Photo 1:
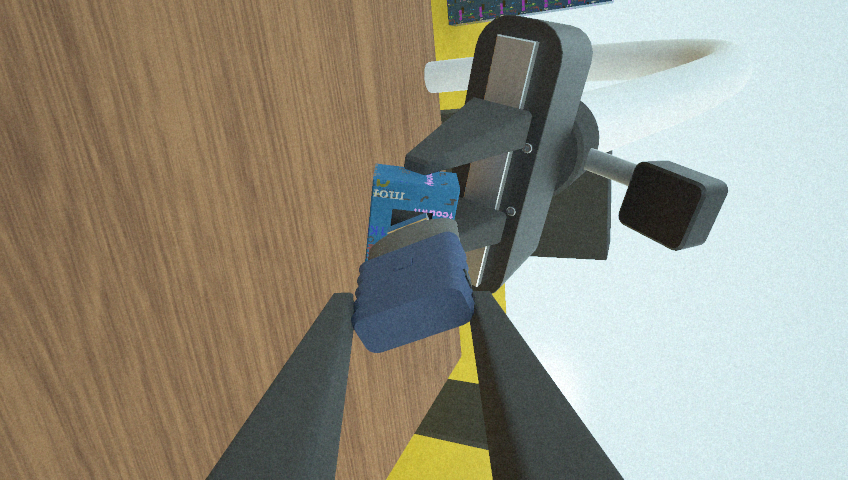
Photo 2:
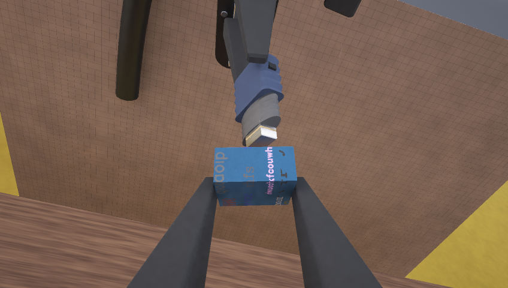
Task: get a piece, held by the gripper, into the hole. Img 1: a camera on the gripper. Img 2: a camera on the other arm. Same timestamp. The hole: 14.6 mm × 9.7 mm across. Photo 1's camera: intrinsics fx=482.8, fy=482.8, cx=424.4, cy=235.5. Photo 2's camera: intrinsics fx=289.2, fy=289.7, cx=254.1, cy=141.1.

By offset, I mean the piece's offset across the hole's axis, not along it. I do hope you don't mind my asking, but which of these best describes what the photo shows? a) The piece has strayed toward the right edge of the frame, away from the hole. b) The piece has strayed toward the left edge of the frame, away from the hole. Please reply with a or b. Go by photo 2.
a
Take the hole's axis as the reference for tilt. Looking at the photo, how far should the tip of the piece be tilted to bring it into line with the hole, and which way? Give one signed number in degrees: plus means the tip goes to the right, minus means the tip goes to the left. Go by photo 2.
-2°
